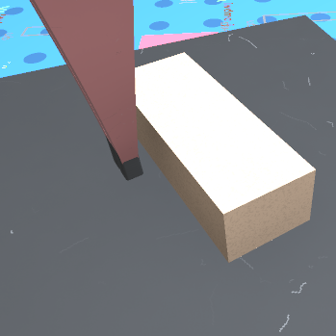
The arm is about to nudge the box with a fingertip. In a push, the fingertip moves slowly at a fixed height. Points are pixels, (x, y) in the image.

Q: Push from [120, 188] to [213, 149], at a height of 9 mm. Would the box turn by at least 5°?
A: No.
